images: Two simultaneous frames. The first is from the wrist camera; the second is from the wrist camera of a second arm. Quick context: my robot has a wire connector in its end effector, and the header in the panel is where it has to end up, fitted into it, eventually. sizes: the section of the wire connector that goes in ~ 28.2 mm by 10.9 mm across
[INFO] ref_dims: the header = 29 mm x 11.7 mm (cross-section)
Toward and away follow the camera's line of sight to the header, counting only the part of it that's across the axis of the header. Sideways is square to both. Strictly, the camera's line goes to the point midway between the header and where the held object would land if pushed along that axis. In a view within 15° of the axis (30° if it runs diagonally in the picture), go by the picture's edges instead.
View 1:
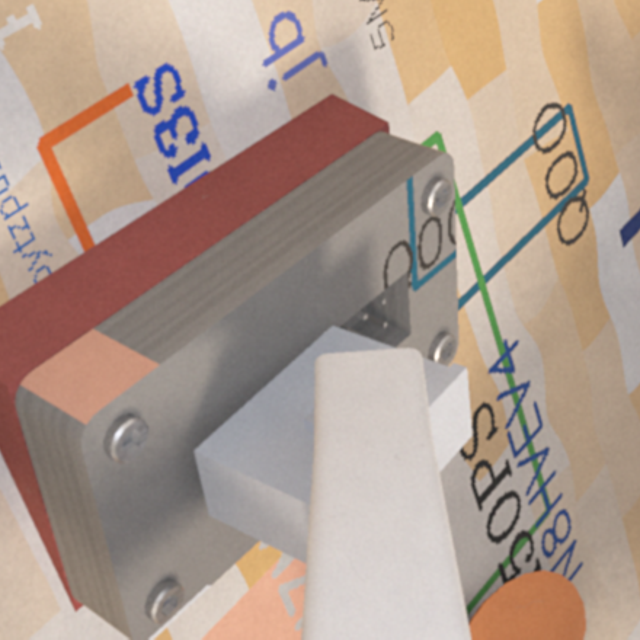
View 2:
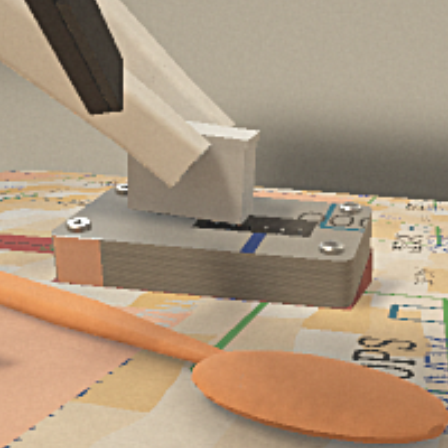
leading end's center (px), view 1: [271, 416]
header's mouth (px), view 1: [347, 355]
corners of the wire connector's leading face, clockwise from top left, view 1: [191, 450], [330, 325], [340, 387], [207, 514]
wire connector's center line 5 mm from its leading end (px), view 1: [301, 429]
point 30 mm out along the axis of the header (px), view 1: [532, 442]
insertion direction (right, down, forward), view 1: [-0.76, -0.31, 0.57]
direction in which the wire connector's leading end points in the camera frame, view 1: [-0.78, -0.25, 0.57]
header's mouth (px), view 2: [255, 224]
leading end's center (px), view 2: [191, 211]
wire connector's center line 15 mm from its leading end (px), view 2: [192, 152]
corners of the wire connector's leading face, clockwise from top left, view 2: [127, 209], [144, 198], [252, 212], [240, 225]
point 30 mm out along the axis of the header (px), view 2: [254, 101]
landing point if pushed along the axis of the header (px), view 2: [191, 215]
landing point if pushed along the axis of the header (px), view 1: [264, 413]
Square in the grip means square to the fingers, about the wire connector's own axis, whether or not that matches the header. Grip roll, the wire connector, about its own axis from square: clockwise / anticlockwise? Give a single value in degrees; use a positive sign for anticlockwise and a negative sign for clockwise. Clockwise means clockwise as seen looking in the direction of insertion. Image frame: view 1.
0
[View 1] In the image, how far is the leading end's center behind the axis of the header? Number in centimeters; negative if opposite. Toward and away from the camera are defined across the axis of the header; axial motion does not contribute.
-1.22
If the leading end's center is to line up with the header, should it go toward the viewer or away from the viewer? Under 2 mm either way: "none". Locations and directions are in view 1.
away
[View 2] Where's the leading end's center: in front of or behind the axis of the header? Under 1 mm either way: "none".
behind
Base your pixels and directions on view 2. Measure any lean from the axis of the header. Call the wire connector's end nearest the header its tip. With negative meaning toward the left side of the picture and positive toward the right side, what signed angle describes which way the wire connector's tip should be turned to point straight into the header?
+4°
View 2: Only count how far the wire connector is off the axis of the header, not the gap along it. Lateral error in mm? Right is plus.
-15.5 mm
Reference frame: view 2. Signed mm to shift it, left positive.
-15.5 mm
